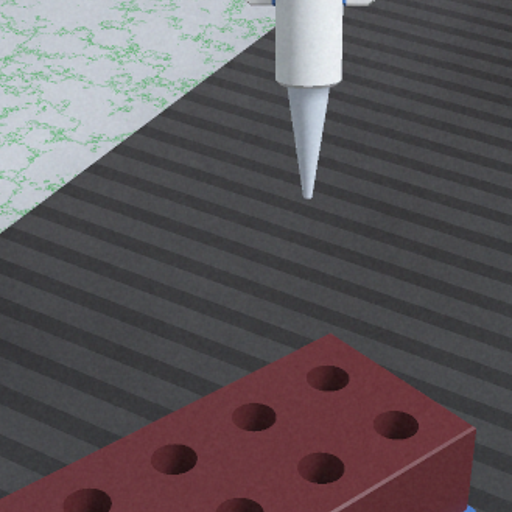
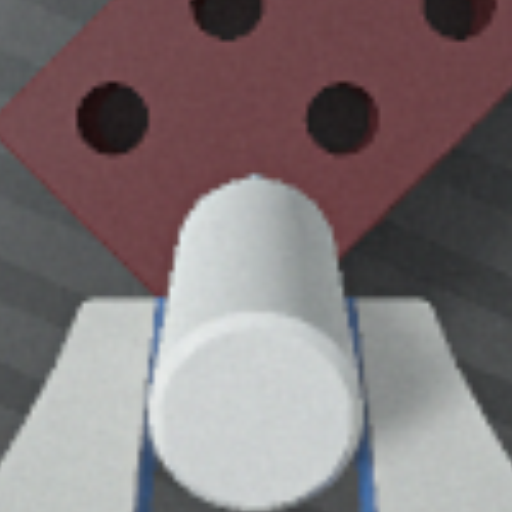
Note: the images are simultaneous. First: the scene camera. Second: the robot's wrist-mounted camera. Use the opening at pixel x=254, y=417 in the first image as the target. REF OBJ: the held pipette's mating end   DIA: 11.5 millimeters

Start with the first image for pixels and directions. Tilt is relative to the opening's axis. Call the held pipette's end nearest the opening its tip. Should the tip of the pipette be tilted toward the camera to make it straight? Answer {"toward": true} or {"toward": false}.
{"toward": false}

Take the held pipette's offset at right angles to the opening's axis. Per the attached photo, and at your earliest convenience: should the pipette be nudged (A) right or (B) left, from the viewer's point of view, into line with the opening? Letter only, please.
B

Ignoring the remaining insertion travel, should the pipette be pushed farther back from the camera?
No.

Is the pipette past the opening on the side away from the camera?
Yes

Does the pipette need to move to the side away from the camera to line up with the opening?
No
